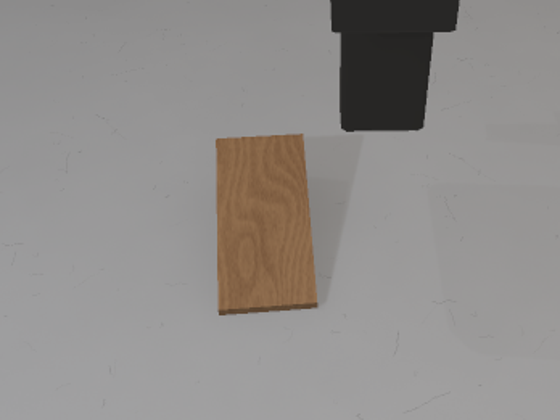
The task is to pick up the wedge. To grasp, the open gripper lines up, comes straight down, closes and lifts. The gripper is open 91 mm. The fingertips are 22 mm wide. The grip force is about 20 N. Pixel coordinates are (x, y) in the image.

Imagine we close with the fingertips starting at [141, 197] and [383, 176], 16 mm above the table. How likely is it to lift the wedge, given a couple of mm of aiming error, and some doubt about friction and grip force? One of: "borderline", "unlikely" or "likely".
borderline
